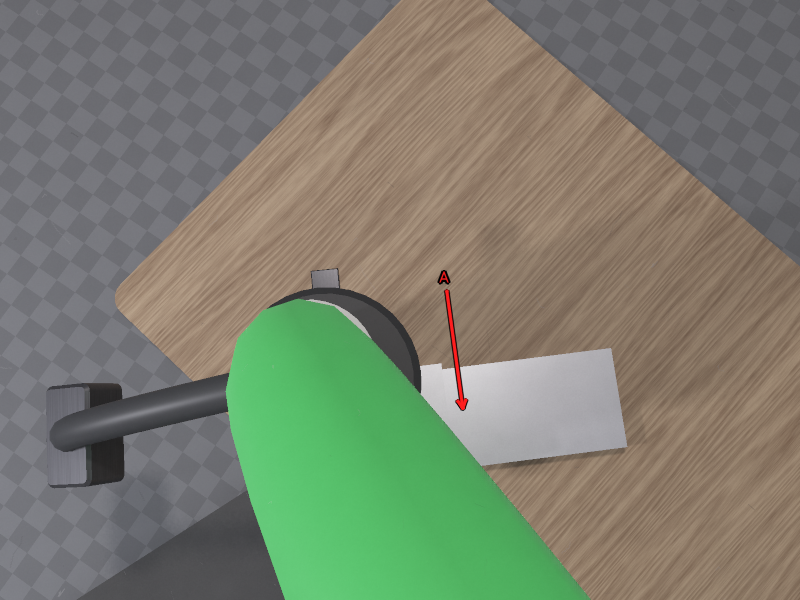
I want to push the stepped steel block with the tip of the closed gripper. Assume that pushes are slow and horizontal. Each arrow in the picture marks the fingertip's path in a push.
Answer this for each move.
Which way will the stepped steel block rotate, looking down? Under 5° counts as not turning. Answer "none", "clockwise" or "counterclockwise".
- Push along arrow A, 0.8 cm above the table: none
